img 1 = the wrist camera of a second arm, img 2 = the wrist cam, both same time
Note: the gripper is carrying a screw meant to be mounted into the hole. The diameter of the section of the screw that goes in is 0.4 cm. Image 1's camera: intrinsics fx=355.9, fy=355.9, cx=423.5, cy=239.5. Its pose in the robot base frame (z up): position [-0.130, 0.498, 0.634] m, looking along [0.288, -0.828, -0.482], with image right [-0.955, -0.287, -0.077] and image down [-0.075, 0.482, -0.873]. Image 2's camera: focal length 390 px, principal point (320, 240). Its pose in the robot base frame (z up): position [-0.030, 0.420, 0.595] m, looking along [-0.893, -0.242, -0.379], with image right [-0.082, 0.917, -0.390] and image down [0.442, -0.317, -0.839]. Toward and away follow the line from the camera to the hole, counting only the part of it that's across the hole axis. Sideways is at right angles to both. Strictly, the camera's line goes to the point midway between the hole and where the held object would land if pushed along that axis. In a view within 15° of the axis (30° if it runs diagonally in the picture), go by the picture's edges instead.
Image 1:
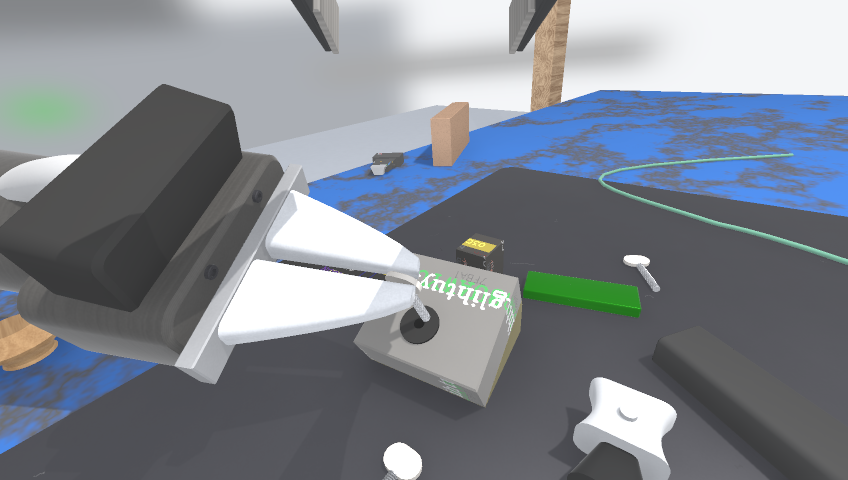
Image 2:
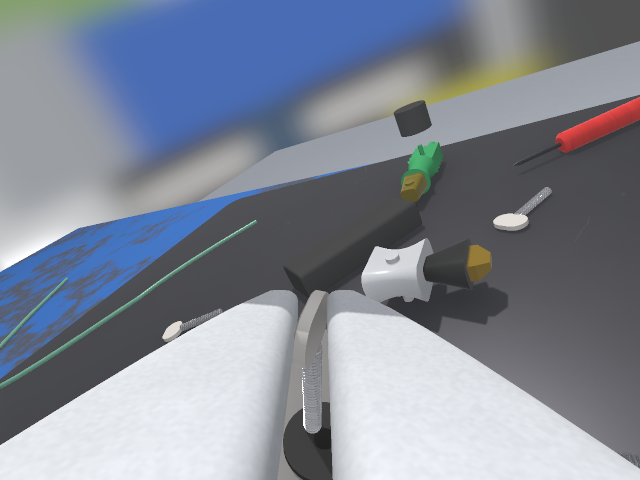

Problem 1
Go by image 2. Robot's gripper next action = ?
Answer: Shift the screw 3 mm right and 3 mm toward the camera. Then guide it straight in.
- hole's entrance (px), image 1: (419, 323)
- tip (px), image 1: (426, 317)
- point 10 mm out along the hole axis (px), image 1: (412, 312)
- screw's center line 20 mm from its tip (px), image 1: (411, 295)
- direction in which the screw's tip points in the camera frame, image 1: [0.29, 0.61, 0.74]
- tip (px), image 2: (312, 425)
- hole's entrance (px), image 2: (324, 438)
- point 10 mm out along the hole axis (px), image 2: (325, 409)
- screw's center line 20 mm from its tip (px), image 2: (312, 364)
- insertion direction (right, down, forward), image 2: [0.00, 0.85, 0.52]
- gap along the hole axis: 0 mm
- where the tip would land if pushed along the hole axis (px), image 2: (312, 426)
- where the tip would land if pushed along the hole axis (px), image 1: (426, 318)
